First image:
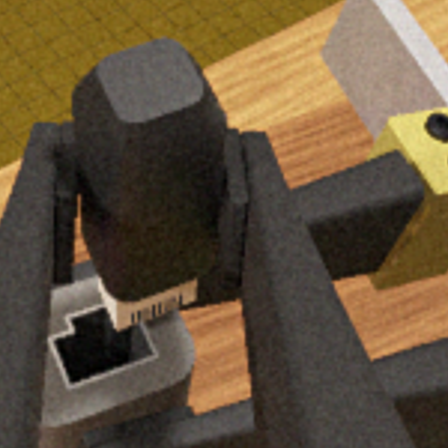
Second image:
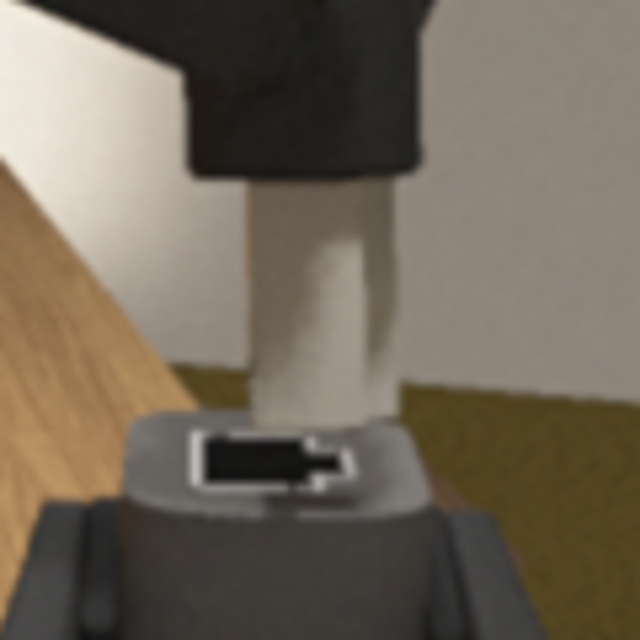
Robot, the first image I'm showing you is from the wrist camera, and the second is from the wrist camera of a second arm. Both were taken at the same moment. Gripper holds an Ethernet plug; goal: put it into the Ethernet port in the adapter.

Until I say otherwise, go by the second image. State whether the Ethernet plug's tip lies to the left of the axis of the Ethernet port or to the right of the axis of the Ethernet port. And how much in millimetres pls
right, 3.1 mm
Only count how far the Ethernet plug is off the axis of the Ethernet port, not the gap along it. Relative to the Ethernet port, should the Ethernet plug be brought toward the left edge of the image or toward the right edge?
It should be brought toward the left edge.
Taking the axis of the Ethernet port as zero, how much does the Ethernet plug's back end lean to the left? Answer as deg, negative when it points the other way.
+3
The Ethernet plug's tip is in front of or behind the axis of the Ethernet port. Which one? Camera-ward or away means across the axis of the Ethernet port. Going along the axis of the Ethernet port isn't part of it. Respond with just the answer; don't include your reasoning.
in front
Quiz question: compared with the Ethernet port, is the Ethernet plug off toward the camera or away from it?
Toward it
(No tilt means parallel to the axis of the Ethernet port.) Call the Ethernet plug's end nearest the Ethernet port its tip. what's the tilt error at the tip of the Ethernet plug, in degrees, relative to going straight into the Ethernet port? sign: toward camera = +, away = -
+4°
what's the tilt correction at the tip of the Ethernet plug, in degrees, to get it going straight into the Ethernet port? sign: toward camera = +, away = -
-4°
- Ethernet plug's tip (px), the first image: (147, 295)
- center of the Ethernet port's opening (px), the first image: (103, 347)
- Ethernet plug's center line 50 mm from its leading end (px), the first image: (149, 93)
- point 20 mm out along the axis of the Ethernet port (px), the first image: (107, 272)
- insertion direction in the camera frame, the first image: [-0.06, 0.66, 0.75]
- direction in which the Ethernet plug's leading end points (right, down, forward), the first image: [-0.01, 0.60, 0.80]
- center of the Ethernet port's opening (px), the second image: (255, 460)
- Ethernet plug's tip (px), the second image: (305, 416)
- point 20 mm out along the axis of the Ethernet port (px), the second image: (266, 156)
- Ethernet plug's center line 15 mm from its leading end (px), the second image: (300, 173)
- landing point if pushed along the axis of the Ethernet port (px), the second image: (302, 493)
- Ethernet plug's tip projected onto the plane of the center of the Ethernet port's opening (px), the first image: (145, 313)
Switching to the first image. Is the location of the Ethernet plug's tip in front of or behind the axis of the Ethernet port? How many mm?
behind, 5.8 mm
